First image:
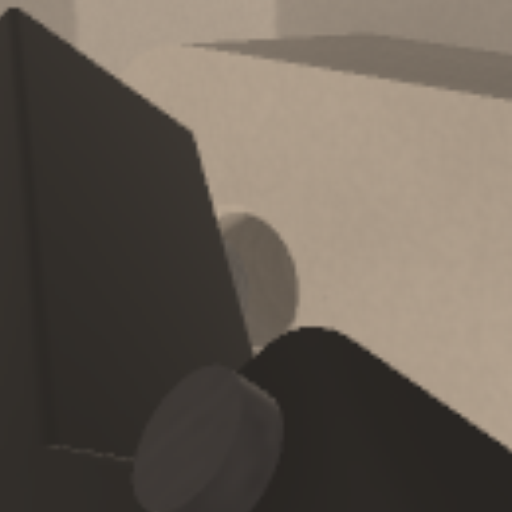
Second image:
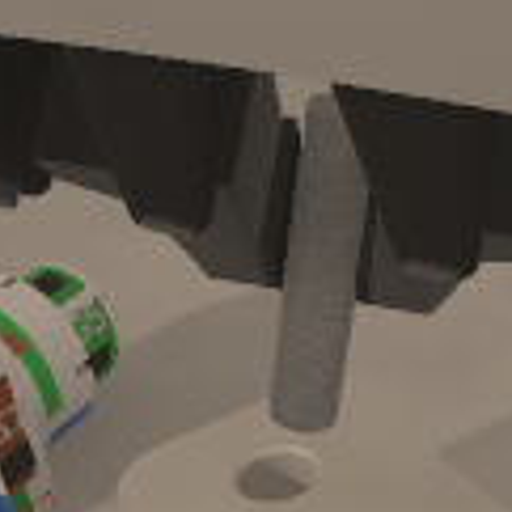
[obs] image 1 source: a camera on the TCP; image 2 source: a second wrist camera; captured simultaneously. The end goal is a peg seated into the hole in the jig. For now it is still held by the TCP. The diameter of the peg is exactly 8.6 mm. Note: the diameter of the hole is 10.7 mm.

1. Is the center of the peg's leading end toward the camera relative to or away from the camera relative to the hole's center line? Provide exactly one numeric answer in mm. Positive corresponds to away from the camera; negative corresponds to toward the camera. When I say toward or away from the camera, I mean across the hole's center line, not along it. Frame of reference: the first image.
-6.4
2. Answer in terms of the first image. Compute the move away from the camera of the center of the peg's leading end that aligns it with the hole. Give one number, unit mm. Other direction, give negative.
6.4
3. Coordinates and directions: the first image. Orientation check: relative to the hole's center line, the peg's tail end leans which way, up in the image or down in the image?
up
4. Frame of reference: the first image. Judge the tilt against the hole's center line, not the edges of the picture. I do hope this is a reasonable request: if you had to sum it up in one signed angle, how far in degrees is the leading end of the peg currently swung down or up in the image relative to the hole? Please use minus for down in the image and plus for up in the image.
-7°
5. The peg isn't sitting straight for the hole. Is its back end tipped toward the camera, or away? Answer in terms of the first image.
Toward
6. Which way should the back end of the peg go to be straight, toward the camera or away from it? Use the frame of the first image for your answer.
Away from the camera, by 13°.
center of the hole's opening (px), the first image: (237, 280)
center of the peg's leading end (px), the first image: (196, 289)
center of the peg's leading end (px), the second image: (303, 412)
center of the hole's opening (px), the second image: (277, 472)
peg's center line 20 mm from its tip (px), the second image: (322, 273)
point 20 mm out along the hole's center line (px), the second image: (253, 344)
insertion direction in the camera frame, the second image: [0.12, 0.84, 0.53]
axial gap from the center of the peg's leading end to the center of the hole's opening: 11.8 mm
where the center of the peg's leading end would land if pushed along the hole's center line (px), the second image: (315, 486)
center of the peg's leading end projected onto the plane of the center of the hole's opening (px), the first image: (299, 268)
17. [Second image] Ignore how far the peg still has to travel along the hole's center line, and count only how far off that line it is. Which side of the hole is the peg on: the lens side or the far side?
the lens side
